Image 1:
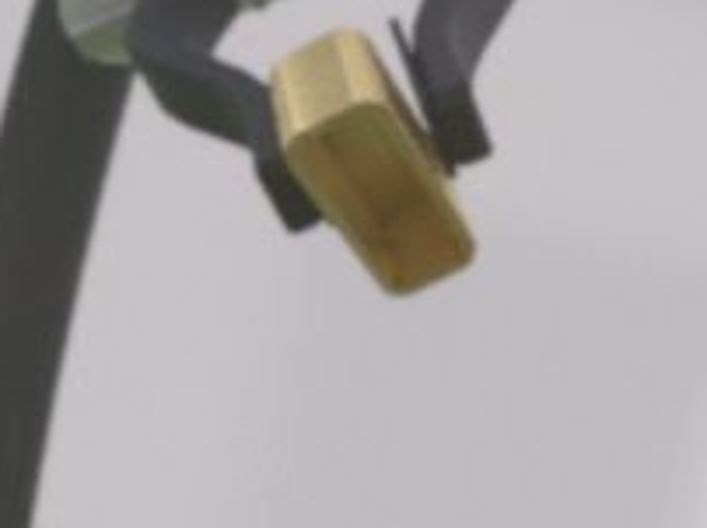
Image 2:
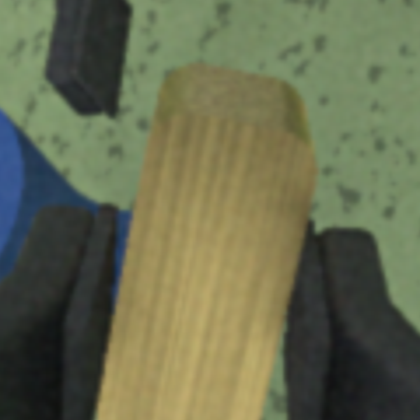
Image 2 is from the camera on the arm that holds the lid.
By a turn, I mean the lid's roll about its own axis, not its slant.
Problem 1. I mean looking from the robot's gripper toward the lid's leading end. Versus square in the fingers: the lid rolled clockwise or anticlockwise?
clockwise
